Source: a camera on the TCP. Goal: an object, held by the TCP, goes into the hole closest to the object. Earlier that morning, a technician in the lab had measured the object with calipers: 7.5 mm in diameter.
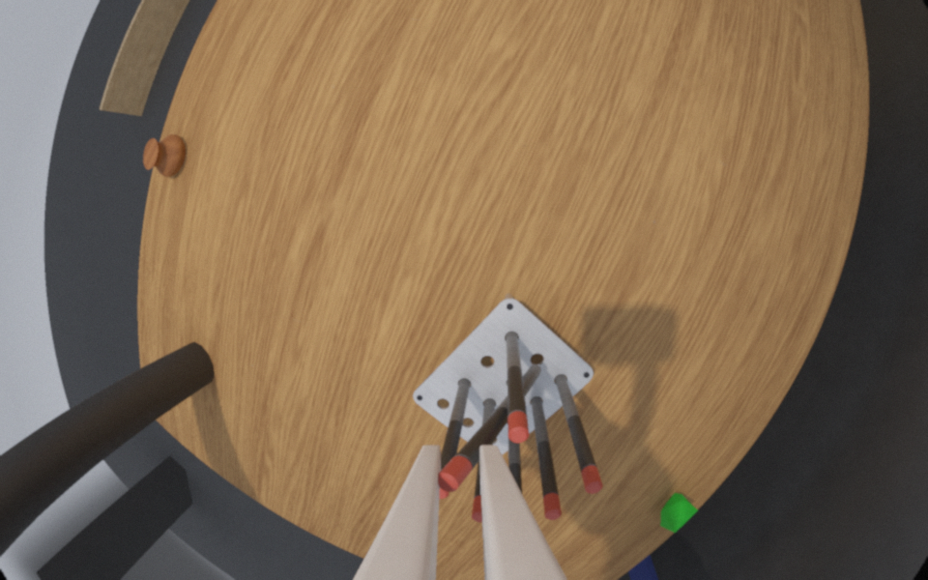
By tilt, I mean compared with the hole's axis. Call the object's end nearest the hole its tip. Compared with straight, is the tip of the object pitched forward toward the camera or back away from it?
The tip is pitched back away from the camera.

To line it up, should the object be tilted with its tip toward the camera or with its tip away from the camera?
Tilt it 12° with its tip toward the camera.

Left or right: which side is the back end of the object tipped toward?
Left
